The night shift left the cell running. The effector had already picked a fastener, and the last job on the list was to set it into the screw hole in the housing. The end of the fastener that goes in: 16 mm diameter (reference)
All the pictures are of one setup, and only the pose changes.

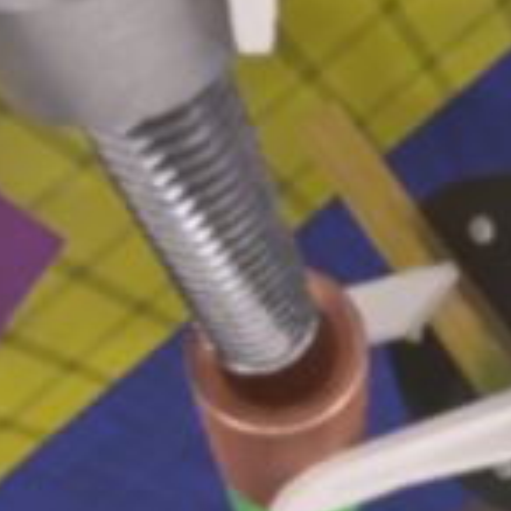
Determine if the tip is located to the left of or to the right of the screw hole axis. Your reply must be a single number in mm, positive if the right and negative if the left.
-1.4

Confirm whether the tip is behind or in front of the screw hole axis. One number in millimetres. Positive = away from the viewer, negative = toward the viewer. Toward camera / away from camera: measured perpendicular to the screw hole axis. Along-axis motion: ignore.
1.7

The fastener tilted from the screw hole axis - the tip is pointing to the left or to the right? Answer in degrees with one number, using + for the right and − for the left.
8
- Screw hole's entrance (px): (275, 343)
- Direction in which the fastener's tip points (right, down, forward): [0.15, 0.58, 0.80]

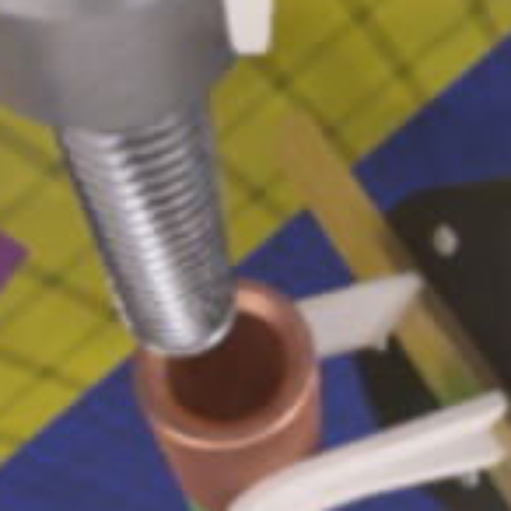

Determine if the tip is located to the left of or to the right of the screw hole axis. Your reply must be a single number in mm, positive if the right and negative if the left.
-3.7

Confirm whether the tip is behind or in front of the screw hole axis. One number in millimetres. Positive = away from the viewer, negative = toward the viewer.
7.5

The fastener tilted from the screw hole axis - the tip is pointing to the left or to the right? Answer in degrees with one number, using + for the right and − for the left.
-2
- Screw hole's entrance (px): (224, 357)
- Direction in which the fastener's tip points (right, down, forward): [-0.03, 0.55, 0.84]
